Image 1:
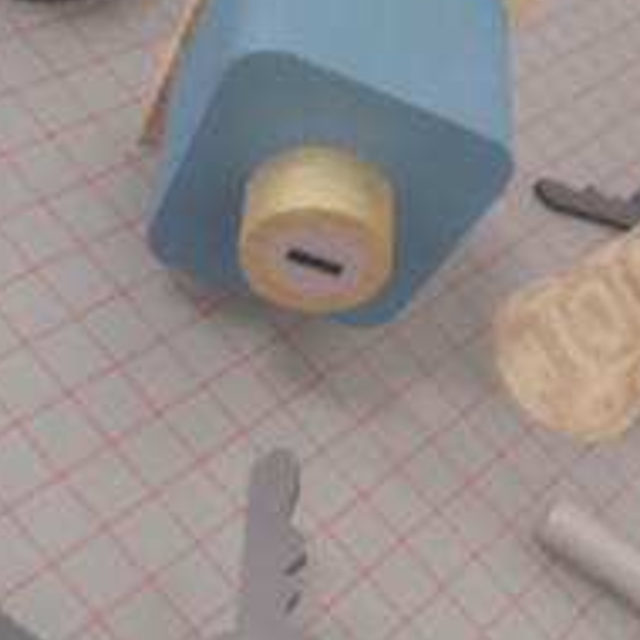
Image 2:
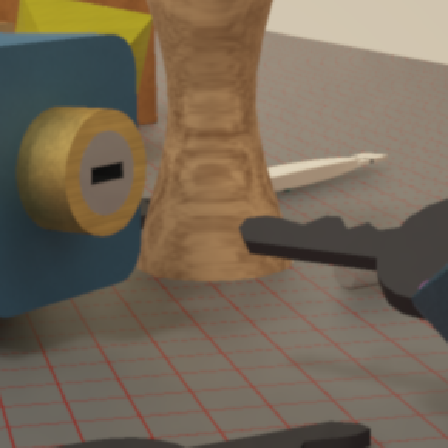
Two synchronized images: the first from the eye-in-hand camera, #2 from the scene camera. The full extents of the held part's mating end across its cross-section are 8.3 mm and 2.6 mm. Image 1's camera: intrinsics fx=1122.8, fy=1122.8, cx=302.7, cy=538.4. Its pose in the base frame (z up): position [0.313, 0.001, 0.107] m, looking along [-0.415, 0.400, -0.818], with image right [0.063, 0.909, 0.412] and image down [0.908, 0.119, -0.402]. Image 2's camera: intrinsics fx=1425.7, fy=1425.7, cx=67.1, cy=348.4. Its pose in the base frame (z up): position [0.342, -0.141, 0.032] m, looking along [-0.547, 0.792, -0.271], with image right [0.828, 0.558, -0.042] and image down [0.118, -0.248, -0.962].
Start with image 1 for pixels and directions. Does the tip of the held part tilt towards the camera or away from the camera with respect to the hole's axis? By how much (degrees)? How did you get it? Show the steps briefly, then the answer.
Tip at (283, 453)
20 mm back along its center line: (272, 588)
If it were straight, that would be at (273, 588)
The difference has a component of 0.3 px away from the camera
At about 3.34 px/mm, that's 0.3 / 3.34 = 0.1 mm
Its tail end leans asin(0.1 / 20) = 0° that way
Answer: 0°

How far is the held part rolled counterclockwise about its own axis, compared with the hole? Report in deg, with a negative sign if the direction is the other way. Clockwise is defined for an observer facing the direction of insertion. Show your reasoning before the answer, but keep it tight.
Across its tip, its midline runs from (274, 453) to (292, 454)
Matched to the hole, that would run from (275, 451) to (292, 456)
So it's rolled about 28° counterclockwise
Answer: 28

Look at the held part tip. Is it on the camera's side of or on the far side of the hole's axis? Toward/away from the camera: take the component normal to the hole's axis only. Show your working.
Image 1: tip at (283, 453), hole at (314, 262)
Image 2: tip at (244, 229), hole at (107, 173)
Let g be the gap along the axis, d the offset away from image 1's camera, and s the offset to the right in image 1
s ≈ -2.5 mm
In image 1 it looks 25.2 mm out along the axis: 0.75 g + 0.66 d + 0.01 s = 25.2
In image 2 it looks 6.8 mm across the axis (down is positive): 0.84 d - 0.55 s = 6.8
Solving: g = 28.0 mm, d = 6.5 mm
Answer: far side

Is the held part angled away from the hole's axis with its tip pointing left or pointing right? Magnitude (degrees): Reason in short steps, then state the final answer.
Tip at (283, 453)
20 mm back along its center line: (272, 588)
If it were straight, that would be at (273, 588)
The difference has a component of 1.2 px left
At about 7.92 px/mm, that's 1.2 / 7.92 = 0.2 mm
Its tail end leans asin(0.2 / 20) = 1° that way, so its tip points right
Answer: right, 1°
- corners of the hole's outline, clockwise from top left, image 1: (291, 246), (346, 266), (337, 277), (283, 258)
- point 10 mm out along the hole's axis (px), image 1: (311, 318)
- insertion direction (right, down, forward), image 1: [0.05, -0.88, 0.46]
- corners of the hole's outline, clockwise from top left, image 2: (90, 168), (122, 161), (123, 177), (91, 185)
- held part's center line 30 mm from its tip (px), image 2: (416, 250)
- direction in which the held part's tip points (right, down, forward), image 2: [-0.75, -0.16, 0.65]
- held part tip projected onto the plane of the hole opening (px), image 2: (109, 213)
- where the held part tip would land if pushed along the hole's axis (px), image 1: (295, 291)
